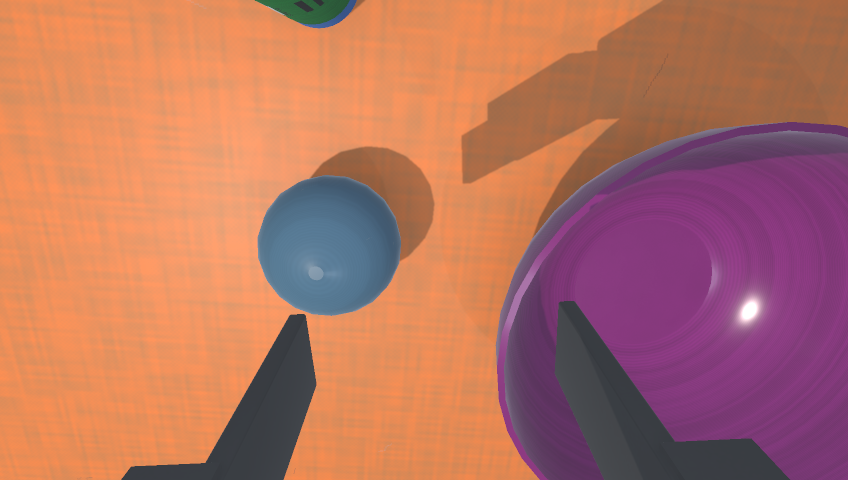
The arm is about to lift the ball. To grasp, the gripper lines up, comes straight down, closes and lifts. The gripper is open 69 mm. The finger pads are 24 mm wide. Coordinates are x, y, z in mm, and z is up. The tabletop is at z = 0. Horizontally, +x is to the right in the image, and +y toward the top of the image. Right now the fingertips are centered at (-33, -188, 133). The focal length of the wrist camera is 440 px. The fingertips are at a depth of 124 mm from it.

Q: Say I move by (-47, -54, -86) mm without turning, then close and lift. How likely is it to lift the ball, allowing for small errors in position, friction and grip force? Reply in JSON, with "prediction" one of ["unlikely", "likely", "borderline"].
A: {"prediction": "unlikely"}

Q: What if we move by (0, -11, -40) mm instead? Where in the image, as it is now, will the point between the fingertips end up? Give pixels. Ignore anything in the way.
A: (430, 309)
